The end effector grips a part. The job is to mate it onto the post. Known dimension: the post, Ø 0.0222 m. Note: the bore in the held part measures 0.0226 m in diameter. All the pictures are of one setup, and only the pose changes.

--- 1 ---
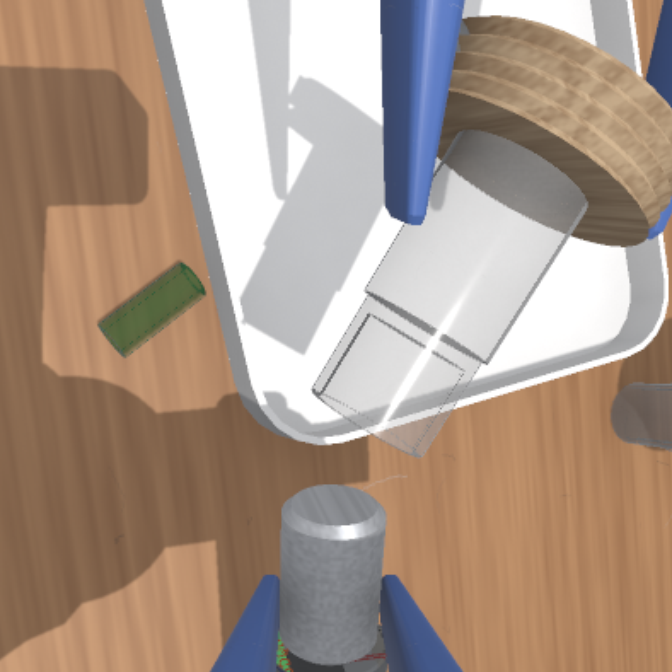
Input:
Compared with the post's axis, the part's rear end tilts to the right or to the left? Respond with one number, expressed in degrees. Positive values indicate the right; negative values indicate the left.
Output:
28
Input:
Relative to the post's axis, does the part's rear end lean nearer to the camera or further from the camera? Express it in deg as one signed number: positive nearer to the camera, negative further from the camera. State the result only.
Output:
-15
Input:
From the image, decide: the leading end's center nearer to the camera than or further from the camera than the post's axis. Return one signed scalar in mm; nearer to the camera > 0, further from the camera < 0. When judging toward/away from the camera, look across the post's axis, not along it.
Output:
-2.5

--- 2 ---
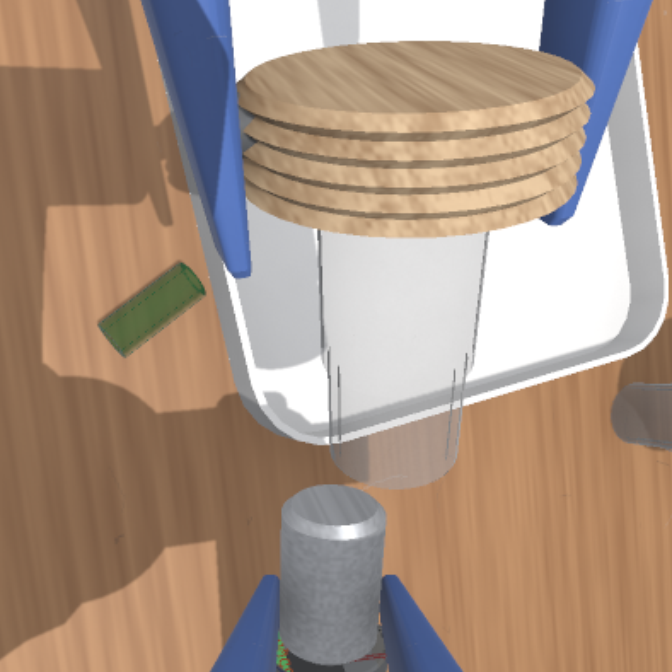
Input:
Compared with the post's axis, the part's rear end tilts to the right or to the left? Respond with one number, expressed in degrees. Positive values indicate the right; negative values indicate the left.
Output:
-2
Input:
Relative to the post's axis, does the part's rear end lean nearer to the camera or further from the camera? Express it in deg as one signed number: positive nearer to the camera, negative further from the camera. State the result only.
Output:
15
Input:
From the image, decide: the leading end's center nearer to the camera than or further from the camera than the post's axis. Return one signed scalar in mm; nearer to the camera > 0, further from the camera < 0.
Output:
-4.3

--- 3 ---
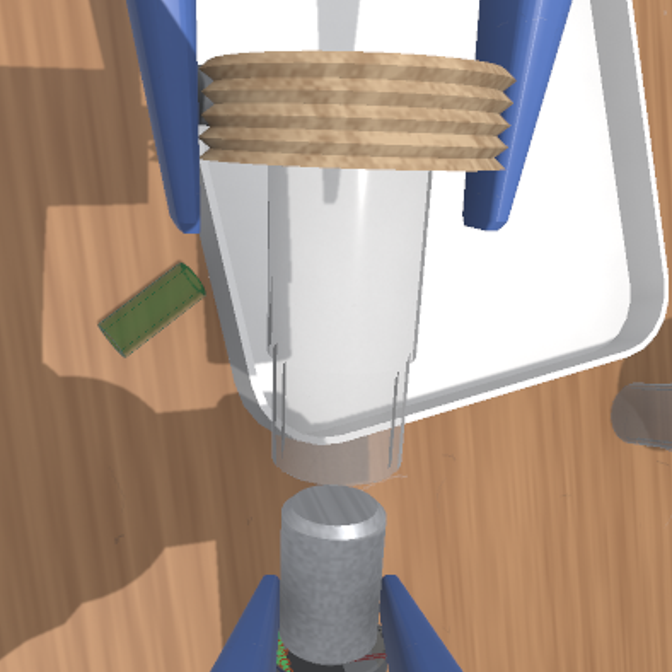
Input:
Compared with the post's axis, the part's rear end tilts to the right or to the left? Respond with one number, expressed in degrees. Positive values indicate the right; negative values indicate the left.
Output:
0
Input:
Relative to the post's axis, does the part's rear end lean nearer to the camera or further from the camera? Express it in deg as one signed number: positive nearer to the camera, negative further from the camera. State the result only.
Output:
0
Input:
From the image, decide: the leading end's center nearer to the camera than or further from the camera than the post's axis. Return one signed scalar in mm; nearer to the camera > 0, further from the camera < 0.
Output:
0.0

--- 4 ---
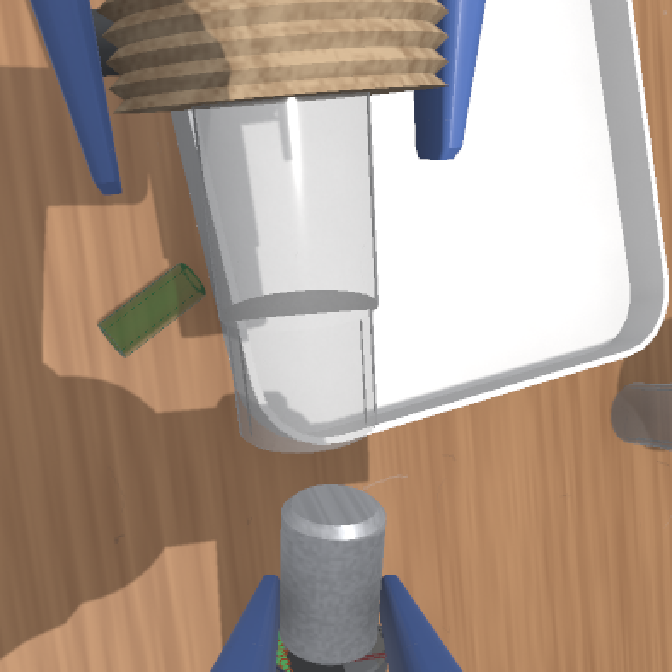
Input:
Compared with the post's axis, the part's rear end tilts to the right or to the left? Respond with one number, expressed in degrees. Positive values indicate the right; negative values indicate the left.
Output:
-6
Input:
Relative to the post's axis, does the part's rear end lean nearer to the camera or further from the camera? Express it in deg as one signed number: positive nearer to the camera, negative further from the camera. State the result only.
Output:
2
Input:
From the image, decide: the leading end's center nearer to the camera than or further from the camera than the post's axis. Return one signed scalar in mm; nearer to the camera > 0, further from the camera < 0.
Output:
6.1

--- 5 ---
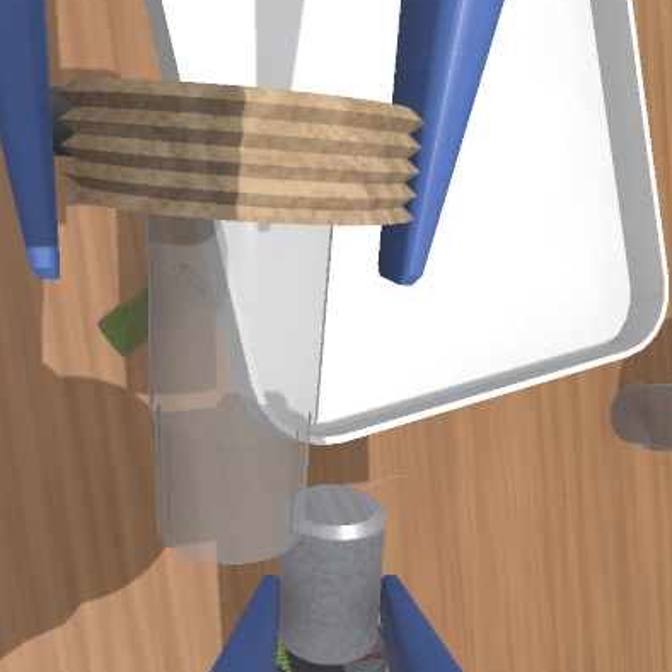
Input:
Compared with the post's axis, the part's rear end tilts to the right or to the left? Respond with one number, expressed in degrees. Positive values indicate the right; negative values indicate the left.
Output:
2
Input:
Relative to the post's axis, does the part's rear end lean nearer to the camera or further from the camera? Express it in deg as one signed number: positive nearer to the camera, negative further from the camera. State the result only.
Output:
-1
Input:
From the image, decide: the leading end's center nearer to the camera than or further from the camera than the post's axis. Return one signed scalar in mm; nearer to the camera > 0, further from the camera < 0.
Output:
18.1

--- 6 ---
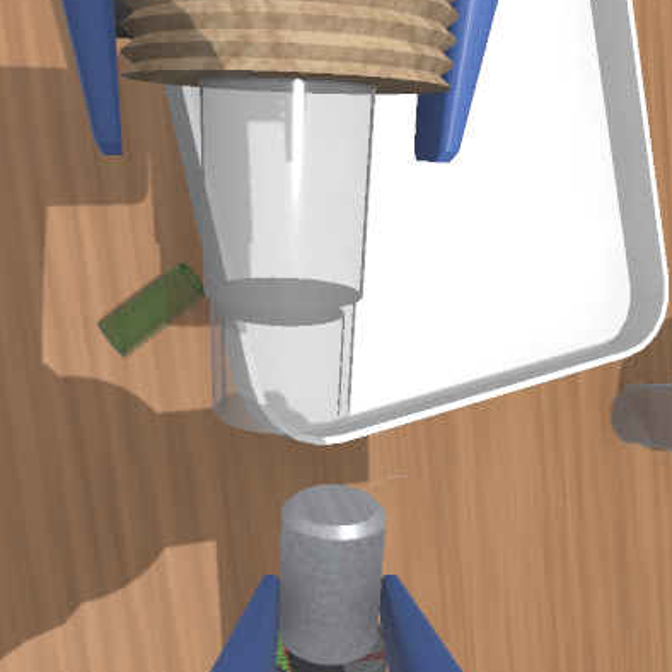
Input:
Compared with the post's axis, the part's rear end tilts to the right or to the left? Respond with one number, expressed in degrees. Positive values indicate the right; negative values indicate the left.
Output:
0
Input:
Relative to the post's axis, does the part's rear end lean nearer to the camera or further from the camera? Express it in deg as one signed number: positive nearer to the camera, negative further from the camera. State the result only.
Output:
0
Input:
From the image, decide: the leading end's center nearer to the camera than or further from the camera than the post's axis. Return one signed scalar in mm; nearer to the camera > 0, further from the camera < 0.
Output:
4.0

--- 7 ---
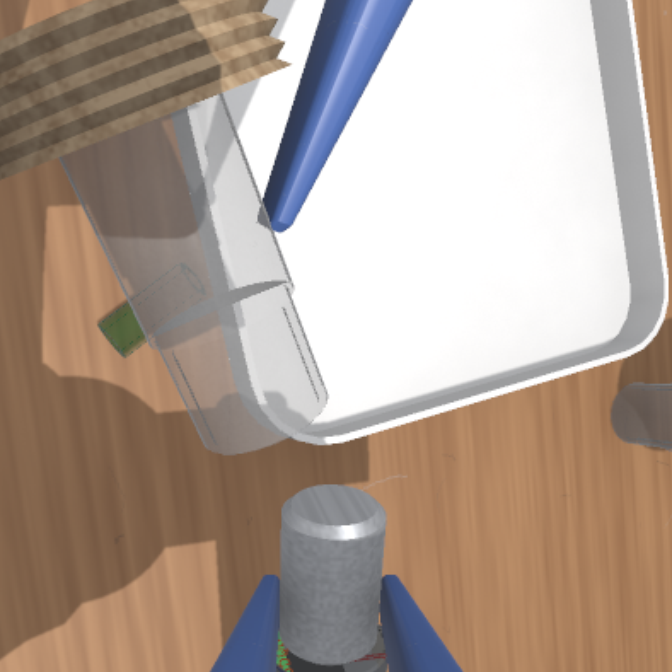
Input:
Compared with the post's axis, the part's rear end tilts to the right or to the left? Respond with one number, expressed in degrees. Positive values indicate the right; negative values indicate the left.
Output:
-21
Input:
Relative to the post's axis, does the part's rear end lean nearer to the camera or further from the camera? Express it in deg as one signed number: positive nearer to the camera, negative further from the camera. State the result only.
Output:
5
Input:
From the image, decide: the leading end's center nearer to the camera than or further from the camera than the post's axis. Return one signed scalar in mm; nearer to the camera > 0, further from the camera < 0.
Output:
1.5

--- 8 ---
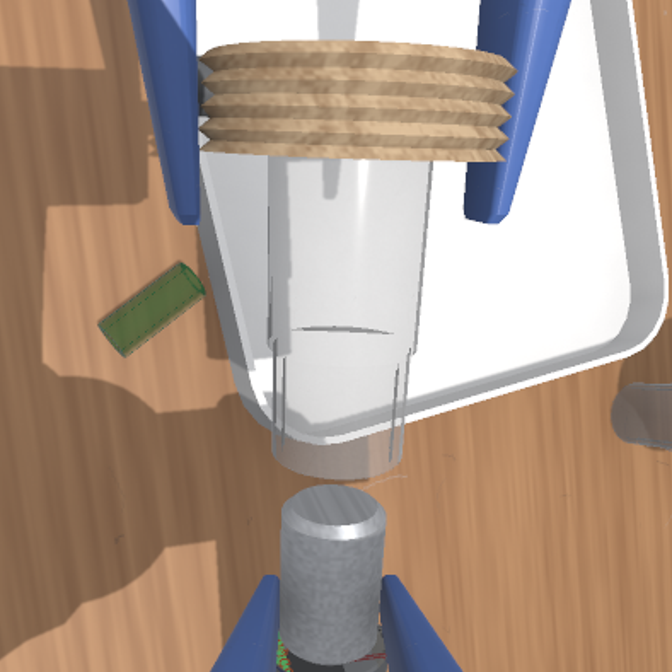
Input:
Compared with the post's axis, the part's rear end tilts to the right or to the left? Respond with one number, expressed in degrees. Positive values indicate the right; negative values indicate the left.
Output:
0
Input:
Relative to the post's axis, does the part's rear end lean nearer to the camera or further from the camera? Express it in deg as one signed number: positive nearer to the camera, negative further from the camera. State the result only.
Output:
0
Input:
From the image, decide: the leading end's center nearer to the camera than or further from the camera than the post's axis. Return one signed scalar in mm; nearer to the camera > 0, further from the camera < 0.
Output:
0.0
